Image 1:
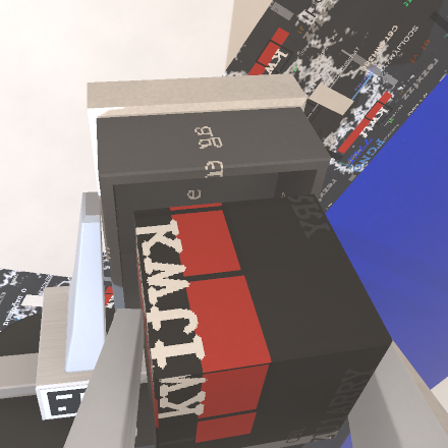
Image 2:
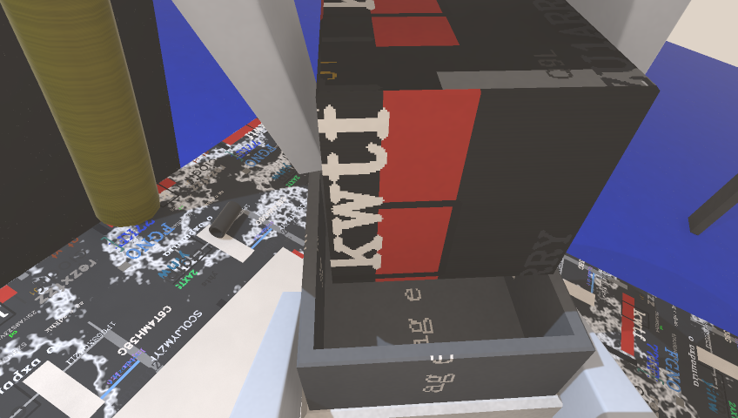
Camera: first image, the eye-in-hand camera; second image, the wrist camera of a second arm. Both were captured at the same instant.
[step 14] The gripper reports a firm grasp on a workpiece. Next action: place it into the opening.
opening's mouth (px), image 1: (211, 246)
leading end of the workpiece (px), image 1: (219, 260)
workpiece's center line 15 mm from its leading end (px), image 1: (238, 330)
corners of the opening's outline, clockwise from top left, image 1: (112, 184), (317, 169), (283, 291), (125, 310)
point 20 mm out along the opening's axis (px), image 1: (234, 334)
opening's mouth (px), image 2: (425, 240)
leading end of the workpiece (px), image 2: (426, 201)
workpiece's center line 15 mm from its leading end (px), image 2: (439, 123)
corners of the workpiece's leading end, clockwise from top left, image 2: (333, 146), (493, 142), (552, 275), (332, 285)
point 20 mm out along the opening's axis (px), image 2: (440, 144)
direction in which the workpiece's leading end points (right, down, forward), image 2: [-0.01, 0.69, 0.72]
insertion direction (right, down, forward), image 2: [0.00, 0.69, 0.72]
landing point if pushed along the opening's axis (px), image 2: (422, 226)
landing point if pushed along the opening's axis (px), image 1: (212, 236)
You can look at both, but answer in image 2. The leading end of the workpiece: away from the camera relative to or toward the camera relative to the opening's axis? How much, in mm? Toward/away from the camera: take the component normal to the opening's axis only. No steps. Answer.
2.9 mm away
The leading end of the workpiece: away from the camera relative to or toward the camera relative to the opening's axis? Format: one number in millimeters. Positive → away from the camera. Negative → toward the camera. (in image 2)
2.9
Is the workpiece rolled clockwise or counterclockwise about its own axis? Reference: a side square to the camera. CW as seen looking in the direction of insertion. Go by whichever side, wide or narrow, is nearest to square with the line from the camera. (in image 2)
counterclockwise
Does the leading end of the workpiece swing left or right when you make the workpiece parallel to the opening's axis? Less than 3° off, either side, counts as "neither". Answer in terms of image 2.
neither
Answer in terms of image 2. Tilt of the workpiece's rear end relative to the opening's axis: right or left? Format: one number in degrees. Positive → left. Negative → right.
-1
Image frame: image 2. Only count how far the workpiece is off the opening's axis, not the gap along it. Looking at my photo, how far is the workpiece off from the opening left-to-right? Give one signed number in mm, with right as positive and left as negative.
-0.8 mm
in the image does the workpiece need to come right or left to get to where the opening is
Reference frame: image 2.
right
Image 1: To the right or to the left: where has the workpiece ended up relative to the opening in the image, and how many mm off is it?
To the right, 0.7 mm
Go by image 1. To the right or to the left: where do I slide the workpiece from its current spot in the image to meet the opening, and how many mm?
To the left, 0.7 mm
